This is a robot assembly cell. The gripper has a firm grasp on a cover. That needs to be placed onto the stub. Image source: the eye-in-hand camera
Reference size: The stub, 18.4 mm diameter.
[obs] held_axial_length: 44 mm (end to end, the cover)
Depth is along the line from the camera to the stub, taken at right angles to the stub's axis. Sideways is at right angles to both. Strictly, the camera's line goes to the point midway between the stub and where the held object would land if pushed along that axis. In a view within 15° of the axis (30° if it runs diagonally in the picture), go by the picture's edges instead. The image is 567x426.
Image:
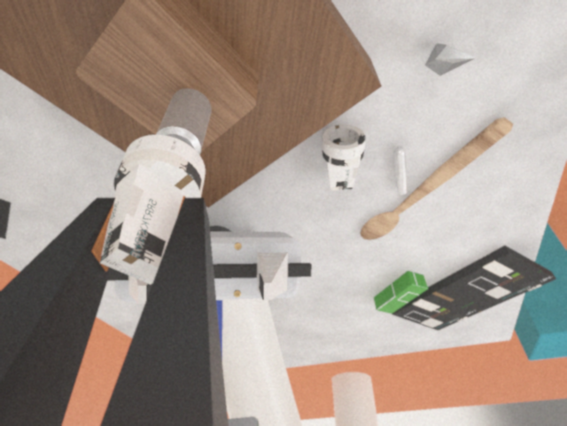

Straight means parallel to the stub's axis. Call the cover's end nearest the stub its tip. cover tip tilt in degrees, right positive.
-2
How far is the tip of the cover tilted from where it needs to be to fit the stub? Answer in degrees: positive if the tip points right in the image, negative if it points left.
-2°
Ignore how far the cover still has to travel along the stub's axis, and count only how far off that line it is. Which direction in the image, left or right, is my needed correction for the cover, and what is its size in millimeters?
Right, 1.5 mm
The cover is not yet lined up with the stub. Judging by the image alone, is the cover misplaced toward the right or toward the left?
Toward the left
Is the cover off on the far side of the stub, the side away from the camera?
No
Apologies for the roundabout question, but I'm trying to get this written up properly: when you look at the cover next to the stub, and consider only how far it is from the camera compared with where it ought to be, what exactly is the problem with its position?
It's too close to the camera
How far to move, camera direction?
1.7 mm away from the camera.
